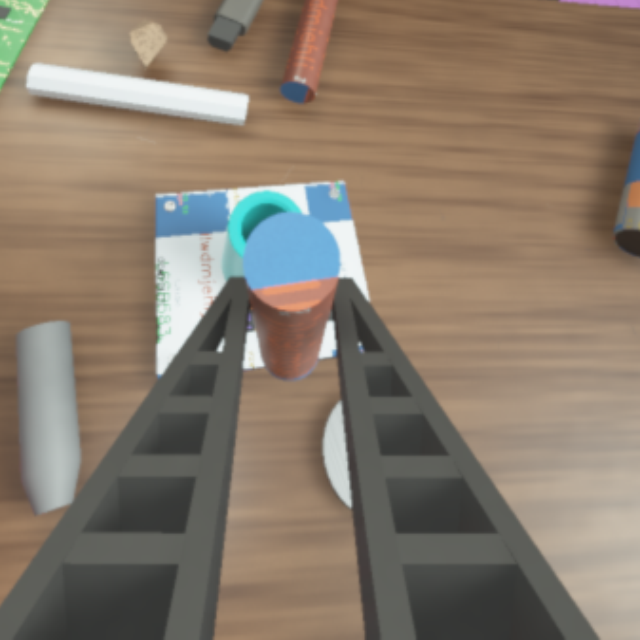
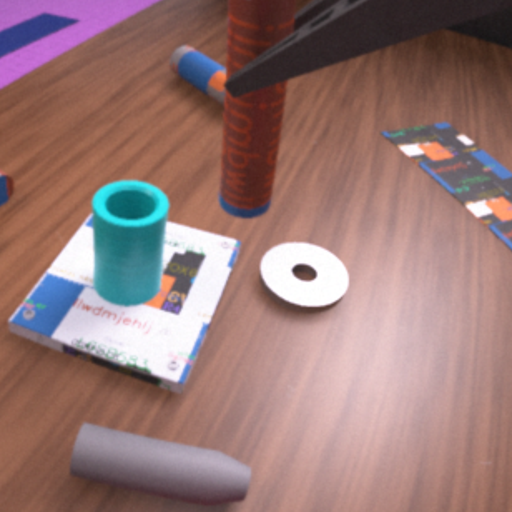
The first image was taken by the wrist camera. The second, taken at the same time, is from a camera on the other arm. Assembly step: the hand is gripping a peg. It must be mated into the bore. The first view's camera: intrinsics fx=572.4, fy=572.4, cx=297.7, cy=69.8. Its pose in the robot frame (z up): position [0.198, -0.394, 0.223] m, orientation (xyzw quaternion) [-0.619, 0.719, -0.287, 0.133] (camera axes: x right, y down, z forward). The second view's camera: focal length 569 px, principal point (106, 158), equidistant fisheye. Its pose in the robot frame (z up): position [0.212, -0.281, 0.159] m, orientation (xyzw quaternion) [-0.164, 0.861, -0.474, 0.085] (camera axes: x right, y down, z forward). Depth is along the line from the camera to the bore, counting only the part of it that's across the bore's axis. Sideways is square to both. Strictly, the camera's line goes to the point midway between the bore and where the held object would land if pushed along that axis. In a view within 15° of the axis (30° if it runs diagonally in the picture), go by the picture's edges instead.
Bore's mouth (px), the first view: (268, 227)
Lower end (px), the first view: (289, 346)
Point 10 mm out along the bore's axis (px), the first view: (272, 215)
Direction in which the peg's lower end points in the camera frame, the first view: [-0.02, 0.59, 0.81]
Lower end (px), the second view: (244, 199)
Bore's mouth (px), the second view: (130, 201)
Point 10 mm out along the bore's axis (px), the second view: (131, 177)
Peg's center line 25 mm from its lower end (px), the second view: (251, 134)
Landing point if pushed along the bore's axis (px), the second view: (238, 231)
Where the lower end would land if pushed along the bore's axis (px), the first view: (283, 355)
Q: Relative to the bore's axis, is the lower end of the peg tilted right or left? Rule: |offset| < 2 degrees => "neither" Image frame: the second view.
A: Right
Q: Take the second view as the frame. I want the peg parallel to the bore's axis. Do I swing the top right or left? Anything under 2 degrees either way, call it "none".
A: Right
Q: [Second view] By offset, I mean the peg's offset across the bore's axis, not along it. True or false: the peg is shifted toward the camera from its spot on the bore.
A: True
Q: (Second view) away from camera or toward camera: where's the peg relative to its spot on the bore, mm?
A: toward camera, 9.3 mm
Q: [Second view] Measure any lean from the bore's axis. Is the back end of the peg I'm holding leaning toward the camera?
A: Yes.
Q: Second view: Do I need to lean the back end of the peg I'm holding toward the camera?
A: No.
